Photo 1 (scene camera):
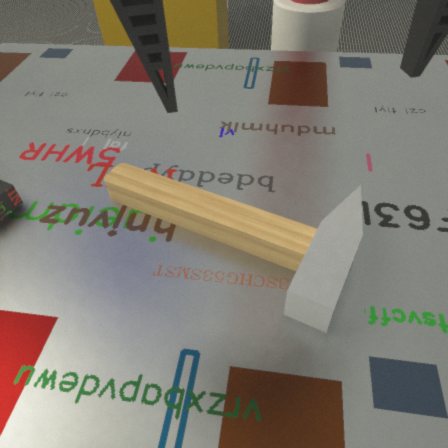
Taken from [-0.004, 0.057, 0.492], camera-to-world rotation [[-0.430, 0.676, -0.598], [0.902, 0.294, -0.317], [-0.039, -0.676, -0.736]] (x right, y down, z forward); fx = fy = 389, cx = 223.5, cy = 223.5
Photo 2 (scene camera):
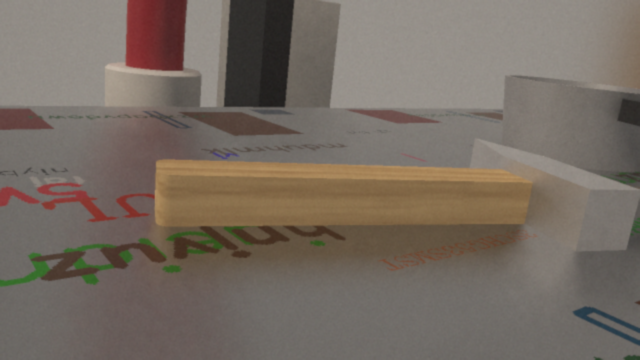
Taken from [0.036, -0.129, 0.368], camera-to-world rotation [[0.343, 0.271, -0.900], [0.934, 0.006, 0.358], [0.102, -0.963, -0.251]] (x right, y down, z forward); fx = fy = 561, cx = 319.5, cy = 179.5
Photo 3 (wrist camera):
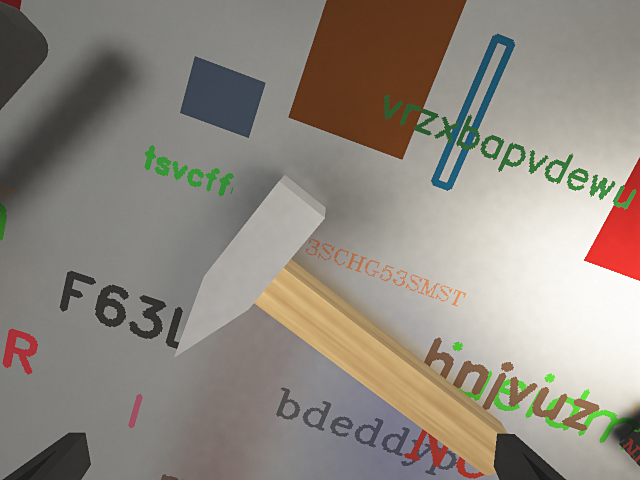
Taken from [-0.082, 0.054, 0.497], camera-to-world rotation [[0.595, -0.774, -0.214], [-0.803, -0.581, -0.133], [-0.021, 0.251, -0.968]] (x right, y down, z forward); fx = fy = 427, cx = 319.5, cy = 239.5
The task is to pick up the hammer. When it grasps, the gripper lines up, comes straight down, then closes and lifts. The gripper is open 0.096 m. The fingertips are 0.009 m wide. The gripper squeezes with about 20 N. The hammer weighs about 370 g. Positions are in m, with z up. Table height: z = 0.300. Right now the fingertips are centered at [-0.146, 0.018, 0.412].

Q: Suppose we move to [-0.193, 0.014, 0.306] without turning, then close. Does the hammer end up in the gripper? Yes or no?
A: No

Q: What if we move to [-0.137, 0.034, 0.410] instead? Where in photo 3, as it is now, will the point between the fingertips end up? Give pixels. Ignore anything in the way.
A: [254, 377]

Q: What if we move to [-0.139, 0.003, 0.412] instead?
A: [357, 461]
